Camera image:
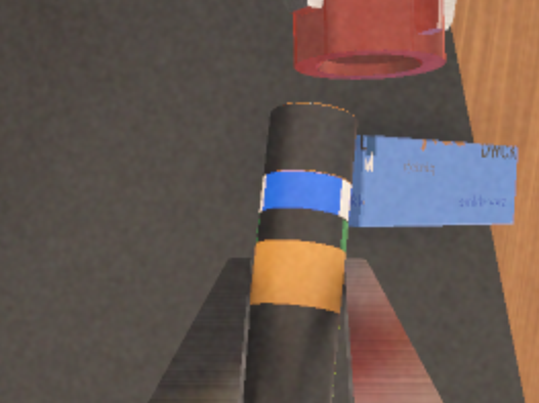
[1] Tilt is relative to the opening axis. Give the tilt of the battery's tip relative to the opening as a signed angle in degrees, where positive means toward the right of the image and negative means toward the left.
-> +7°
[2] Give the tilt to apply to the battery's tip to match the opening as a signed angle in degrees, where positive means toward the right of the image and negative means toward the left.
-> -7°
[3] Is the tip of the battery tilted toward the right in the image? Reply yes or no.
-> yes
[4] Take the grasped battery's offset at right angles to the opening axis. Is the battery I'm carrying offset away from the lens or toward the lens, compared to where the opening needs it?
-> It's offset toward the lens.
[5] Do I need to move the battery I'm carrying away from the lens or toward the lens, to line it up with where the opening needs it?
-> I need to move it away from the lens.
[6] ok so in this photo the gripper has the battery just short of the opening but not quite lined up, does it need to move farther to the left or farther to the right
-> farther to the right
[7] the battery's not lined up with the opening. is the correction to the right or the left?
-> to the right
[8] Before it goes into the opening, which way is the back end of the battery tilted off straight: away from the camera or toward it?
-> The back end is tilted 11° toward the camera.
